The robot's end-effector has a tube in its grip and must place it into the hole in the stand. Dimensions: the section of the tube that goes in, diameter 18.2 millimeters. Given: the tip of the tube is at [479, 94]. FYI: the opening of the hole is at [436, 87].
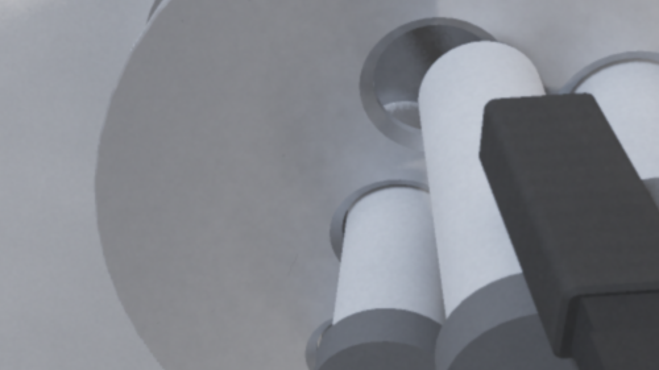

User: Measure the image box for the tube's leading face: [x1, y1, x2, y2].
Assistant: [424, 44, 533, 142]
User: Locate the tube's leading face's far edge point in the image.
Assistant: [478, 142]
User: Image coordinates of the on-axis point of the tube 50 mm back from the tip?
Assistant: [523, 291]
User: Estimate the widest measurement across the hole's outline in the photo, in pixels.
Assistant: 129 px
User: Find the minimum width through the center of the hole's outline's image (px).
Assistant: 111 px
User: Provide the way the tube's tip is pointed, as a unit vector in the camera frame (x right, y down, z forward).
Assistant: [0.07, -0.58, 0.81]
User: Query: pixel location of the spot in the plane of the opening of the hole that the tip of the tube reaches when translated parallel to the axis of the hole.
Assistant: [478, 91]
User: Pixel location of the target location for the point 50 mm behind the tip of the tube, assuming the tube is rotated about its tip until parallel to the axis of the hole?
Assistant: [483, 312]
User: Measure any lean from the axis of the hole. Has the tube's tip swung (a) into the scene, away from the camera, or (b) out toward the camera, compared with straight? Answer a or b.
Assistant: a
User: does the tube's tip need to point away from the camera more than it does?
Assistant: no
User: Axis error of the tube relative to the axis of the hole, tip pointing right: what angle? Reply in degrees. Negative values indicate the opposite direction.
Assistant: -5
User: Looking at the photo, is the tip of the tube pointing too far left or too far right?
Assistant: It's pointing too far left.
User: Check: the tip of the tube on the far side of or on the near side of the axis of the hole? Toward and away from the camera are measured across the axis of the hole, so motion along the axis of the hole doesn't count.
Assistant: Far side
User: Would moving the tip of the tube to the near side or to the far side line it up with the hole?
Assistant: Near side
